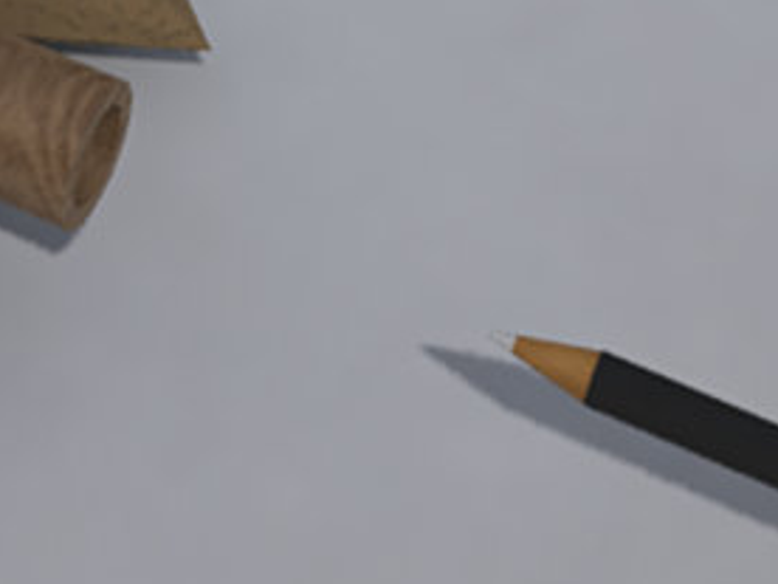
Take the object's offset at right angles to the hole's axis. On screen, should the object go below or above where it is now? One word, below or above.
above
